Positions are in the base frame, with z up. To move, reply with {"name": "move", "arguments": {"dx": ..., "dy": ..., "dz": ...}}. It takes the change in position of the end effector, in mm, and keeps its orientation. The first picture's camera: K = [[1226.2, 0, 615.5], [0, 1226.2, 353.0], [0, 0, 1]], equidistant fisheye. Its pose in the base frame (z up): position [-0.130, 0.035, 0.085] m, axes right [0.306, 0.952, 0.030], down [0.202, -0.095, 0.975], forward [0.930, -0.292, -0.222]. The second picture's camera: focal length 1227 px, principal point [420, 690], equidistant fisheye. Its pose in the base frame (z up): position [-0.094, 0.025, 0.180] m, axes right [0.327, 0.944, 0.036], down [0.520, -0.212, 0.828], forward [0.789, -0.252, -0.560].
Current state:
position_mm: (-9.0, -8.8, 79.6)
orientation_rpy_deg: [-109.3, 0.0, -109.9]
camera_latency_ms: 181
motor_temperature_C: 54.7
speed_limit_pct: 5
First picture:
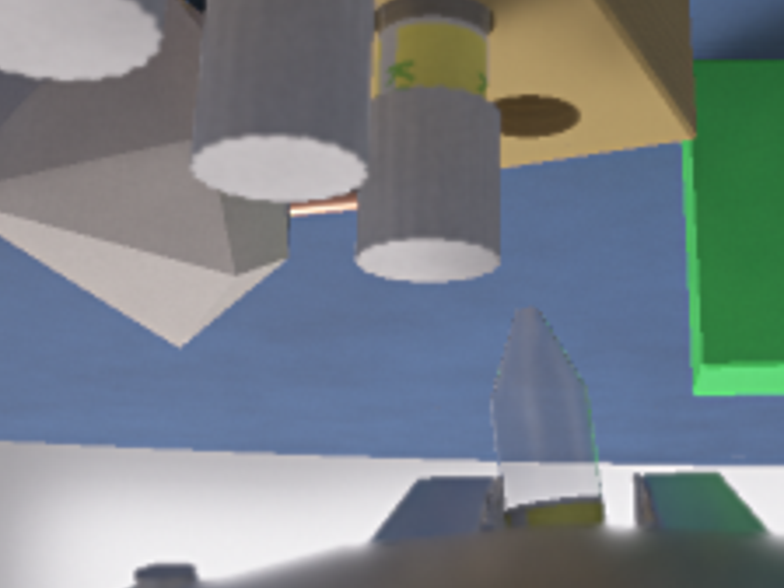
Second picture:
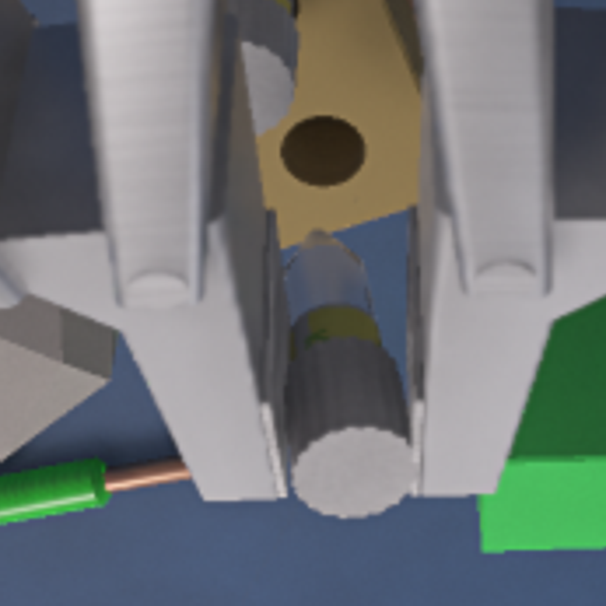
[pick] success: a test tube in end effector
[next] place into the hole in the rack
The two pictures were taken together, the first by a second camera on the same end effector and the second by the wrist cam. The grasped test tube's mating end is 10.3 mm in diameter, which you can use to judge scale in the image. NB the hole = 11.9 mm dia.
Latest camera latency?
181 ms
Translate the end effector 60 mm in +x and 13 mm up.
{"name": "move", "arguments": {"dx": 60.0, "dy": 0.0, "dz": 13.0}}
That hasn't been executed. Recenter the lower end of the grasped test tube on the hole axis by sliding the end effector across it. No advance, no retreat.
{"name": "move", "arguments": {"dx": 0.9, "dy": -0.1, "dz": 0.0}}
